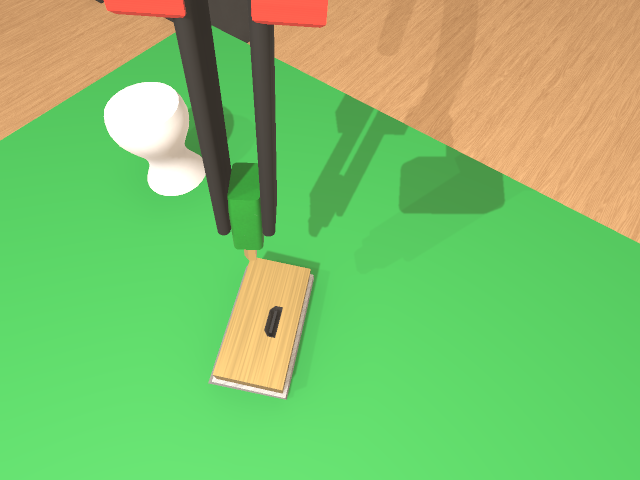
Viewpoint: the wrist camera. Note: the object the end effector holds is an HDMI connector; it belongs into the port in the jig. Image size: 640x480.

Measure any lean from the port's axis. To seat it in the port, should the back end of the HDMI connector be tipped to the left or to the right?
left

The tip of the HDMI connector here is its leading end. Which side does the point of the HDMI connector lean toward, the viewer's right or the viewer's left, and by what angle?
The viewer's left, 3°

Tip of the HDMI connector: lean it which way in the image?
Right

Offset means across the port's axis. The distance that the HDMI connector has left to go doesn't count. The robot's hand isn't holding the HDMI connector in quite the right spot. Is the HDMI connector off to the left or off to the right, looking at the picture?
It's off to the left.

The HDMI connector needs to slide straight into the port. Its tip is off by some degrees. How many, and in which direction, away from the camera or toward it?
7 degrees, toward the camera.

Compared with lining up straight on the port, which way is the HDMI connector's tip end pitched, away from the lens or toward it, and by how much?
Toward the lens, 7°

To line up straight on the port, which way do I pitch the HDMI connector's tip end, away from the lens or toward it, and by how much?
Away from the lens, 7°

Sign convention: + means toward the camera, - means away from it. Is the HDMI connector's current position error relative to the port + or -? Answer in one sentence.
The error is -.

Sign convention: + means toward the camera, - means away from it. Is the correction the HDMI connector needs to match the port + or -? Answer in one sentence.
The correction is +.

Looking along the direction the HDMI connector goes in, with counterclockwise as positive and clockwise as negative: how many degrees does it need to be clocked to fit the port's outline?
-12°

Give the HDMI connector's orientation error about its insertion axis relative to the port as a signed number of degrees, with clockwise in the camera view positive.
-12°

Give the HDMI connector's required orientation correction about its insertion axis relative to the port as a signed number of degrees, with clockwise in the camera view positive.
12°
